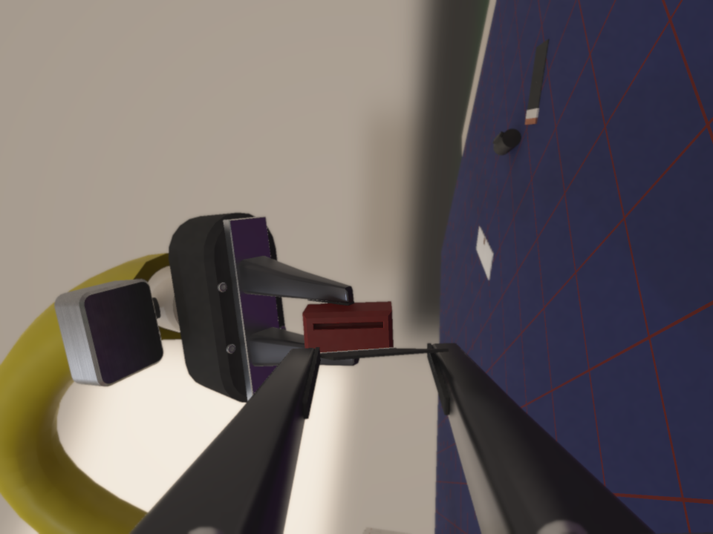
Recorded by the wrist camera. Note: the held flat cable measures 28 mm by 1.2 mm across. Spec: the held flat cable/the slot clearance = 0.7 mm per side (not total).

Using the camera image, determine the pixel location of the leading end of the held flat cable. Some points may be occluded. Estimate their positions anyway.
(350, 351)

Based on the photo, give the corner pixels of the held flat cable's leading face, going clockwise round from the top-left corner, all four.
(310, 353), (388, 347), (388, 350), (310, 356)

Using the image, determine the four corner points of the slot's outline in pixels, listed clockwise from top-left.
(313, 324), (383, 322), (383, 327), (313, 329)

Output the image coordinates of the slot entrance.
(348, 326)

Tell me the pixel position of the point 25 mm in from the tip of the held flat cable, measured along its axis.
(366, 352)

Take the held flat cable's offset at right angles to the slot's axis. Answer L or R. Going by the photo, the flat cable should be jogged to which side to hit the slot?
L

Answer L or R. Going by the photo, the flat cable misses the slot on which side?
R

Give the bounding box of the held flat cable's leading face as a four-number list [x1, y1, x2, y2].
[310, 347, 388, 356]

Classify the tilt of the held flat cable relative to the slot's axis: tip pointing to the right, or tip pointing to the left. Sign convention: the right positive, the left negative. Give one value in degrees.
-10

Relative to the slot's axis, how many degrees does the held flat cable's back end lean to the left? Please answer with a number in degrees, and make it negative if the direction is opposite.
-10

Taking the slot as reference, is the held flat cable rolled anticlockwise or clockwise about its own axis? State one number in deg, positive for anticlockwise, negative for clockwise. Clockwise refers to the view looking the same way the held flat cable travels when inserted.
-1

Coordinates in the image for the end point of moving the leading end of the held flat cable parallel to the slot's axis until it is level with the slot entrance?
(354, 325)

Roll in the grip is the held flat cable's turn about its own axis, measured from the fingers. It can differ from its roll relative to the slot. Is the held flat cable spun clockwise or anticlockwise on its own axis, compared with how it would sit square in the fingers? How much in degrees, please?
anticlockwise, 2 degrees

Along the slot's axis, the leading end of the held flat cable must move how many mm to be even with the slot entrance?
28.3 mm

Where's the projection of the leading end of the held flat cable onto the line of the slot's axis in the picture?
(342, 352)

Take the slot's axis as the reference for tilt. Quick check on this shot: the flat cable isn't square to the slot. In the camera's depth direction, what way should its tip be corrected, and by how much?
Toward the camera, 24°

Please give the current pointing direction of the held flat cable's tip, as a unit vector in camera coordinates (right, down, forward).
[-0.20, 0.19, 0.96]

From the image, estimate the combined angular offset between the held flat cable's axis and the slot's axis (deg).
26 degrees
